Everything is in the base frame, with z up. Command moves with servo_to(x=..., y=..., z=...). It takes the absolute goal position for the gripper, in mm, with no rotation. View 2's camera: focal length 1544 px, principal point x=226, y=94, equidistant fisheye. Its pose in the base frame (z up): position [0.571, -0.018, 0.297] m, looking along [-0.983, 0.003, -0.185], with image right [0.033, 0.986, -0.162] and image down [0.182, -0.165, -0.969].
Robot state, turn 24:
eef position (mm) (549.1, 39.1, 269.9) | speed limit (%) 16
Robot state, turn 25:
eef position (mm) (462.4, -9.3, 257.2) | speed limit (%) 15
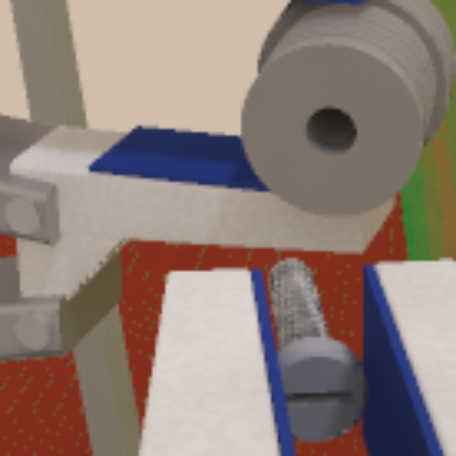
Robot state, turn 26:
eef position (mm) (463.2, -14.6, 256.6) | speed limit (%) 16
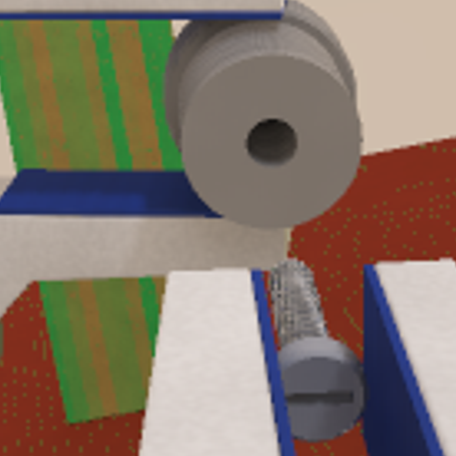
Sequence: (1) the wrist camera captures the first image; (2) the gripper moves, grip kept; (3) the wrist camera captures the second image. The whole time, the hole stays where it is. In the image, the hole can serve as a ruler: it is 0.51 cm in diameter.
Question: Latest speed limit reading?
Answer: 16%
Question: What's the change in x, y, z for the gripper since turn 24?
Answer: (-85.9, -53.7, -13.3)
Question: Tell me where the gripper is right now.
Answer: (463.2, -14.6, 256.6)
